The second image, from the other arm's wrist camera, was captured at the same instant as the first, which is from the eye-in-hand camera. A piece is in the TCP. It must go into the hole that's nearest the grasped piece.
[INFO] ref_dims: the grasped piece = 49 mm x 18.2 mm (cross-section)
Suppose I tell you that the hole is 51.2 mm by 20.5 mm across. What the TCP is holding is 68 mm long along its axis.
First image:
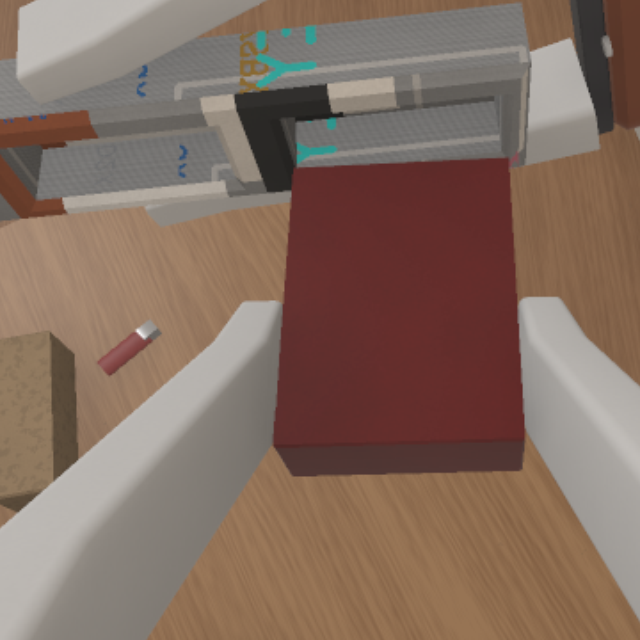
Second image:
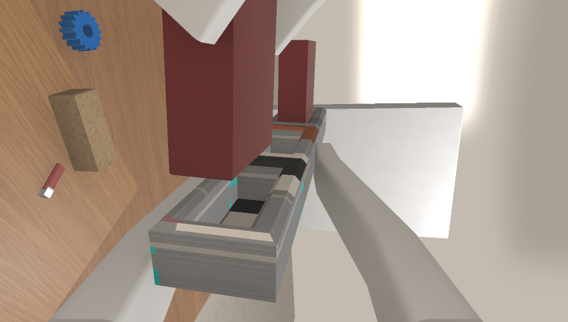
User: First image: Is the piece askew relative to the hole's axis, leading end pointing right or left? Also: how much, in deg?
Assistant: right, 4°
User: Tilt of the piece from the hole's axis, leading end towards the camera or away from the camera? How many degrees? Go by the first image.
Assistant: away, 1°
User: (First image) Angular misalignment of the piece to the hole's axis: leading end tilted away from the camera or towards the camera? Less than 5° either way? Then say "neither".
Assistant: neither
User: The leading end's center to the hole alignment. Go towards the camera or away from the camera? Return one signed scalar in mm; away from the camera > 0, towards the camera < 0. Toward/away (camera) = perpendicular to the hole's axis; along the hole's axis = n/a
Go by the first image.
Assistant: -3.4
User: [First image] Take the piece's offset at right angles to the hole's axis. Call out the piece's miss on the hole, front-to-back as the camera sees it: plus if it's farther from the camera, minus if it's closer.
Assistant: +3.4 mm
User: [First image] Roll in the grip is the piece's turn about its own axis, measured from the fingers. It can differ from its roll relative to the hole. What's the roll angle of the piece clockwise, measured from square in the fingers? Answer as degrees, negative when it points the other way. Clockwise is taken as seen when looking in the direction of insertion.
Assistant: -4
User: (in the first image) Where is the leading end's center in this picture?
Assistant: (403, 185)
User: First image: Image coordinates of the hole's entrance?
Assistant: (395, 141)
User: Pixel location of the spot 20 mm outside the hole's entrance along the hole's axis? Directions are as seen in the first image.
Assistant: (400, 211)
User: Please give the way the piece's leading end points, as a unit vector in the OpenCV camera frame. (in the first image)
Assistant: [0.00, -0.90, 0.44]
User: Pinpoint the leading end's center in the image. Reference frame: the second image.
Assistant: (230, 157)
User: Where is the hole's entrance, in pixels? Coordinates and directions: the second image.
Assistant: (241, 184)
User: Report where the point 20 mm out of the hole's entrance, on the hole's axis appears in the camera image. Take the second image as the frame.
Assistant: (240, 129)
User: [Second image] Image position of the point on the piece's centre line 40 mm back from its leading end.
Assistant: (230, 32)
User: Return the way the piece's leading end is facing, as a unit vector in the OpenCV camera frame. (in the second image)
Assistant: [-0.04, 0.96, 0.26]
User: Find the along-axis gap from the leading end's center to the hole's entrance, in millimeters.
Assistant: 10.4 mm
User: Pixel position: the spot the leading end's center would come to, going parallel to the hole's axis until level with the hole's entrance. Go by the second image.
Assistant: (231, 185)
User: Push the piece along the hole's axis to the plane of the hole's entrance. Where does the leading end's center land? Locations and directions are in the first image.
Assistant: (400, 150)
